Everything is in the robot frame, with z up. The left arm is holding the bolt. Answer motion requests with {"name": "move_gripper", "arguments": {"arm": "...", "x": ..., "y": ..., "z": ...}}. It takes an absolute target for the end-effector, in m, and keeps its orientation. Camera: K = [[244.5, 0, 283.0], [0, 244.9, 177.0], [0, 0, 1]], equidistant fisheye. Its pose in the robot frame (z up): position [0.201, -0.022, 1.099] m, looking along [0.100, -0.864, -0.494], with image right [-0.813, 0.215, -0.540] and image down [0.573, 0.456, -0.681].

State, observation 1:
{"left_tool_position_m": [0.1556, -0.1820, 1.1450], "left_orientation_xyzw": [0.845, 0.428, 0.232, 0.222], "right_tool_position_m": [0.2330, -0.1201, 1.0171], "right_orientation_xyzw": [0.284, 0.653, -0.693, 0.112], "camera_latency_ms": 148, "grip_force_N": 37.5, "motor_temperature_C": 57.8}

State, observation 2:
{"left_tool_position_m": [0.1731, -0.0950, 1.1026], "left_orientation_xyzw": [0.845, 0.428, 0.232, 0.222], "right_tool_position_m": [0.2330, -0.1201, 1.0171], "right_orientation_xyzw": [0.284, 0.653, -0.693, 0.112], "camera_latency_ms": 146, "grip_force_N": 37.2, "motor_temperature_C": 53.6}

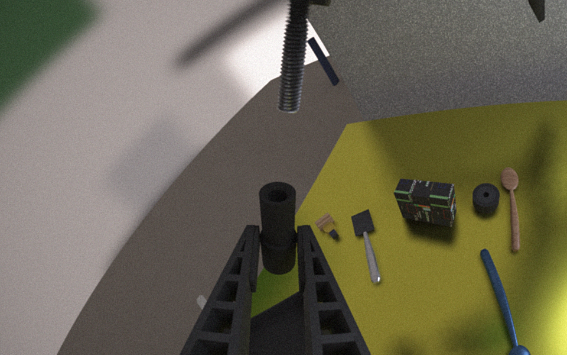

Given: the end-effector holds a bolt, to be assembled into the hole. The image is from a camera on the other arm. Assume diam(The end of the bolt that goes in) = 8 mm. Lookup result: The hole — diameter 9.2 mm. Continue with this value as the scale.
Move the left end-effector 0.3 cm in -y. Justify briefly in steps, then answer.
Now at [0.1731, -0.0950, 1.1026]
Move by [0.0000, -0.0030, 0.0000]
x: 0.1731 + 0.0000 = 0.1731
y: -0.0950 - 0.0030 = -0.0980
z: 1.1026 + 0.0000 = 1.1026
=> {"name": "move_gripper", "arguments": {"arm": "left", "x": 0.1731, "y": -0.0980, "z": 1.1026}}
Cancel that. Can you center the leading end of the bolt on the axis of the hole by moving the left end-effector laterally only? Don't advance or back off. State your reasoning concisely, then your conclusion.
Now at [0.1731, -0.0950, 1.1026]
Move by [0.0021, -0.0062, 0.0023]
x: 0.1731 + 0.0021 = 0.1752
y: -0.0950 - 0.0062 = -0.1012
z: 1.1026 + 0.0023 = 1.1049
=> {"name": "move_gripper", "arguments": {"arm": "left", "x": 0.1752, "y": -0.1012, "z": 1.1049}}
